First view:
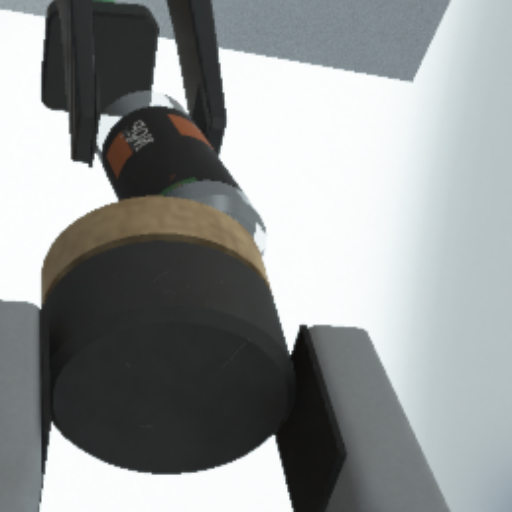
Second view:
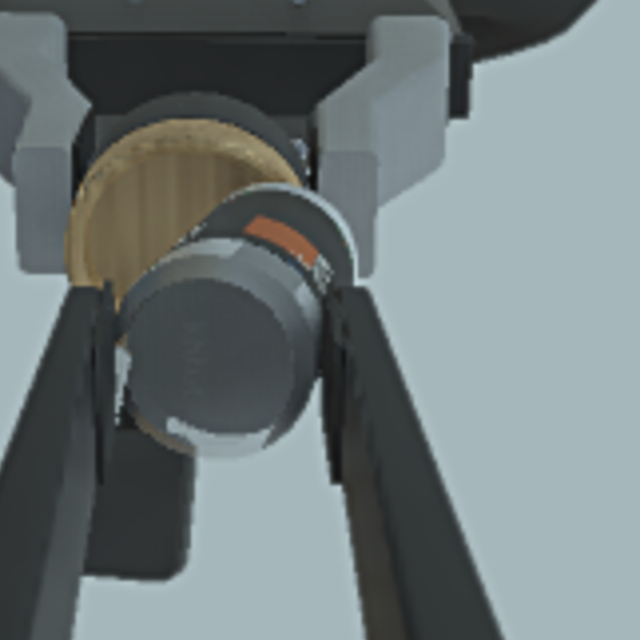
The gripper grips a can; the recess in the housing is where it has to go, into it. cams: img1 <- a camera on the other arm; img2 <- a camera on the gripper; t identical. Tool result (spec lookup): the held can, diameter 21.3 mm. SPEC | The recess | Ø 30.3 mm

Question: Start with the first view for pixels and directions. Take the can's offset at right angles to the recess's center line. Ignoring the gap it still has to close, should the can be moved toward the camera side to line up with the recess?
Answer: Yes

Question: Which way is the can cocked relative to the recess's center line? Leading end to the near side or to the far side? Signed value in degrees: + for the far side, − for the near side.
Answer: -7
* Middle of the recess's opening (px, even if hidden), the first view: [150, 279]
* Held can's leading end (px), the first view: [211, 253]
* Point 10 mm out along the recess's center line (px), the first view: [144, 236]
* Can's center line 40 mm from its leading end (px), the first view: [147, 145]
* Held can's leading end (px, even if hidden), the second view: [278, 259]
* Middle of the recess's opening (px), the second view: [188, 257]
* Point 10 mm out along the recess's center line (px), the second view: [184, 285]
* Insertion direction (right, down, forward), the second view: [0.04, -0.32, 0.95]
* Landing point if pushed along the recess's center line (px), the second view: [278, 225]
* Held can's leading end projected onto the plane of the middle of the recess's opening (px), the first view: [223, 307]

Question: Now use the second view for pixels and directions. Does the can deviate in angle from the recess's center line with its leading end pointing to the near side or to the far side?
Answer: Far side

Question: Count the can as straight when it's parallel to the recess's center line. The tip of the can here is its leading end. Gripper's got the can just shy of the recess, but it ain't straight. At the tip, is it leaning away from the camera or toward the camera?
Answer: Away

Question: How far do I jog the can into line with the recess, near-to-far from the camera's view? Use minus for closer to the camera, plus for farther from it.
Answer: +6 mm

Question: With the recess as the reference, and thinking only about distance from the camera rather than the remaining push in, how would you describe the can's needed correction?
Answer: Further from the camera

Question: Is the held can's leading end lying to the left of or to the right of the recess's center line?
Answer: Right
